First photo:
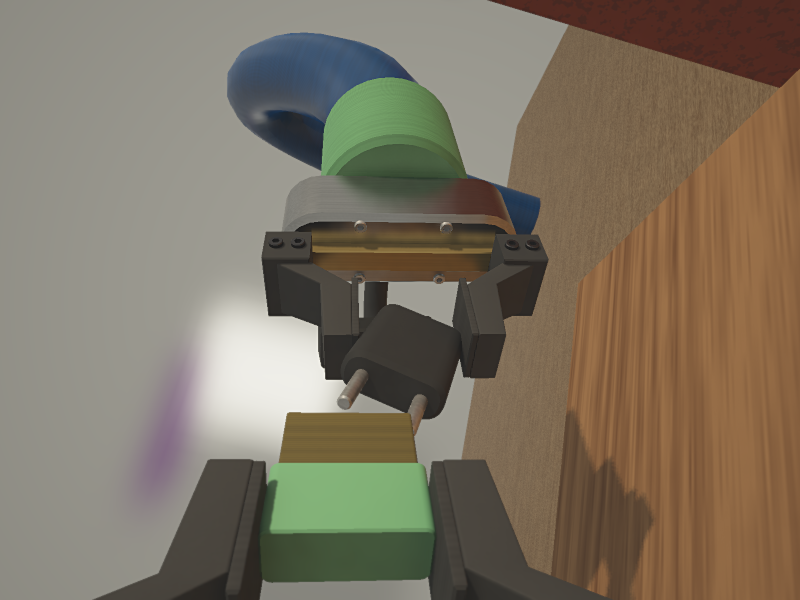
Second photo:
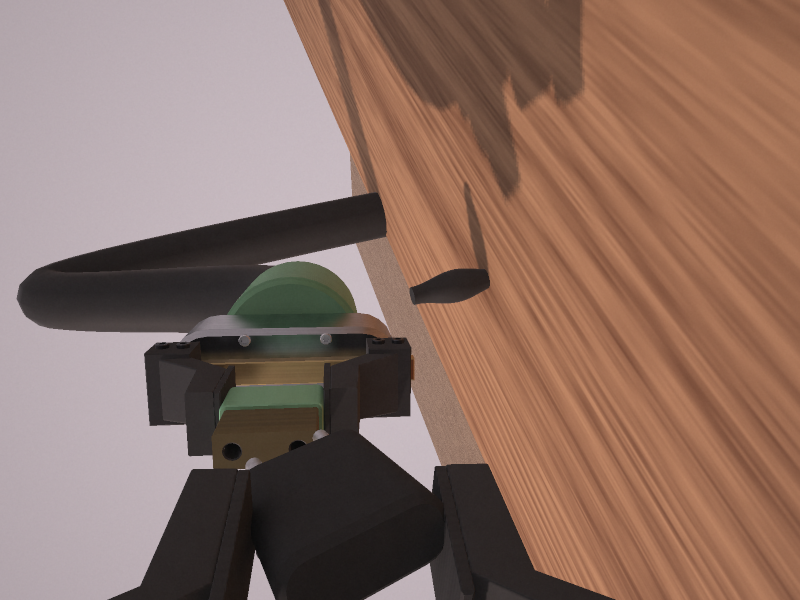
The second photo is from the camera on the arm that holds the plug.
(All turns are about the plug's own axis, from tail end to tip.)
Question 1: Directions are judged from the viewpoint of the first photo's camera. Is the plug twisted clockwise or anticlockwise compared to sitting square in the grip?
Clockwise
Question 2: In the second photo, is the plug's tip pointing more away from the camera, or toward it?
Away
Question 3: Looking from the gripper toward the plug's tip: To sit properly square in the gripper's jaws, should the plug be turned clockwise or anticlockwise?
Clockwise
